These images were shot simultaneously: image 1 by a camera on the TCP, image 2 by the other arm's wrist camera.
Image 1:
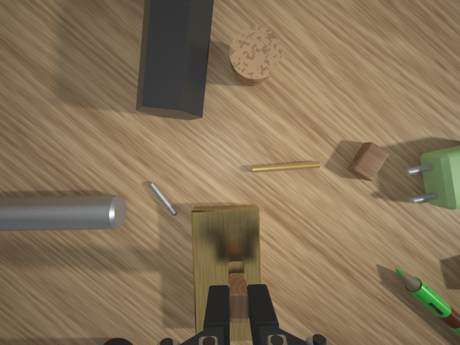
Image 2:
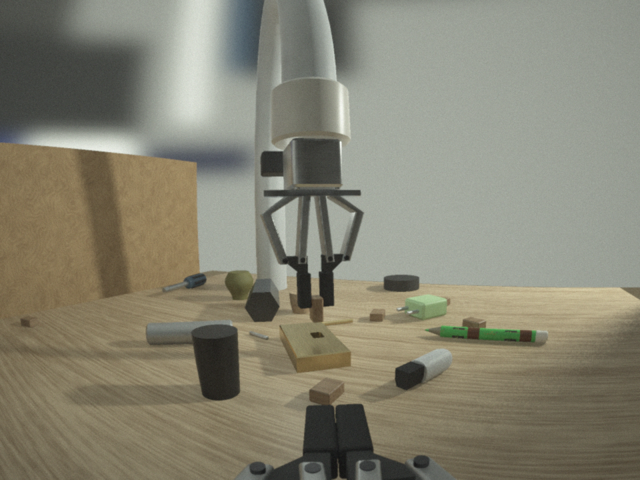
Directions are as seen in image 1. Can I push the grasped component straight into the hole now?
Yes. It's lined up and straight, so push it straight in.
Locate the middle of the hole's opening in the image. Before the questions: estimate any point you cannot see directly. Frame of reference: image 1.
(236, 273)
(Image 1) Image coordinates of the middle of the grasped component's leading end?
(237, 285)
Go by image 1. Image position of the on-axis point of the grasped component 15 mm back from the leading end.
(238, 300)
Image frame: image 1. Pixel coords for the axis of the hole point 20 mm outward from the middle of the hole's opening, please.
(237, 291)
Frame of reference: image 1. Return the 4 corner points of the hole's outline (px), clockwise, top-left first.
(227, 261), (244, 261), (244, 285), (228, 285)
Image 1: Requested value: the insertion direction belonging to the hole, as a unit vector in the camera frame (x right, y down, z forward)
[0.00, -0.06, 1.00]
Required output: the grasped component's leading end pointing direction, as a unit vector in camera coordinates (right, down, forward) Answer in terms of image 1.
[0.00, -0.06, 1.00]
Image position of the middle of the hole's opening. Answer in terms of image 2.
(317, 335)
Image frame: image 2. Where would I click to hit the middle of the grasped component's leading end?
(316, 320)
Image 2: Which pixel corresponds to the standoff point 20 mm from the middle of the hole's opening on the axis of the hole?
(316, 313)
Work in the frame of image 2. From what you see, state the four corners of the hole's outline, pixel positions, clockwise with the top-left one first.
(309, 332), (320, 331), (325, 337), (313, 338)
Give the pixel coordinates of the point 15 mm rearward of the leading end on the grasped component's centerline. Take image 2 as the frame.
(316, 303)
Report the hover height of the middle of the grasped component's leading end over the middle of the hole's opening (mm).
14 mm
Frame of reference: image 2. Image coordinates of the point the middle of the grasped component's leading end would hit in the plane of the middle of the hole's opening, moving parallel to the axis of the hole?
(316, 334)
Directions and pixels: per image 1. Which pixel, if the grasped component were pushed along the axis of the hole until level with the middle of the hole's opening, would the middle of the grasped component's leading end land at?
(236, 273)
